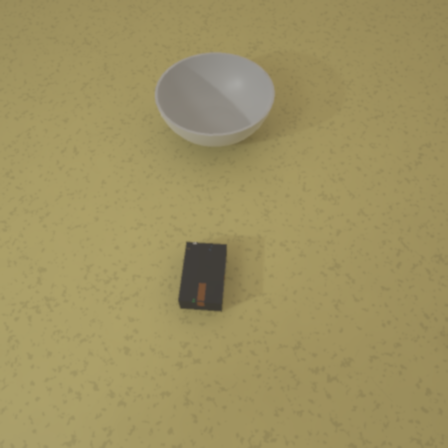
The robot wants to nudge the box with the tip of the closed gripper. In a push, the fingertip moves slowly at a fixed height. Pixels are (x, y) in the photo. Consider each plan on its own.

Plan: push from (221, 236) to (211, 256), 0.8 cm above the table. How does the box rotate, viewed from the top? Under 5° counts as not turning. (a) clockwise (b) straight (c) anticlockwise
b

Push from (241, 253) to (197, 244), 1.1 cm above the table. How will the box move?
It slides, and turns counterclockwise by about 45° (seen from above).

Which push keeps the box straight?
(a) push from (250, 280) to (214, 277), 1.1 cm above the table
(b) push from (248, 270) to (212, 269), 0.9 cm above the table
(a)

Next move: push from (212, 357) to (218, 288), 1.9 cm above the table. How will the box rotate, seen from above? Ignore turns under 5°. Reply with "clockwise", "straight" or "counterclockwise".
counterclockwise
